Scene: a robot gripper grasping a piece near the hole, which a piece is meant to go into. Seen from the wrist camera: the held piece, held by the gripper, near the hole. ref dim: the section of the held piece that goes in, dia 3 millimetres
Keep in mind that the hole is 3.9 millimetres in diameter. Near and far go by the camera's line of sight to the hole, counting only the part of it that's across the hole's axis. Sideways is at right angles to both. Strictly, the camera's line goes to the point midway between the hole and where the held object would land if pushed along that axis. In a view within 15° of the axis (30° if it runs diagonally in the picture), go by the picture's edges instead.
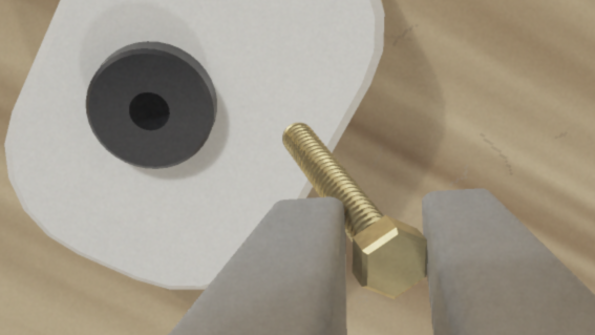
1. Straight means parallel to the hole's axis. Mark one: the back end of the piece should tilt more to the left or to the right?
left

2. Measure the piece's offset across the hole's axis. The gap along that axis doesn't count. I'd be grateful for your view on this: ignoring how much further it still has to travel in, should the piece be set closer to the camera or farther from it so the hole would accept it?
farther

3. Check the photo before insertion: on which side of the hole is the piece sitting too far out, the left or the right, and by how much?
The right, 14 mm
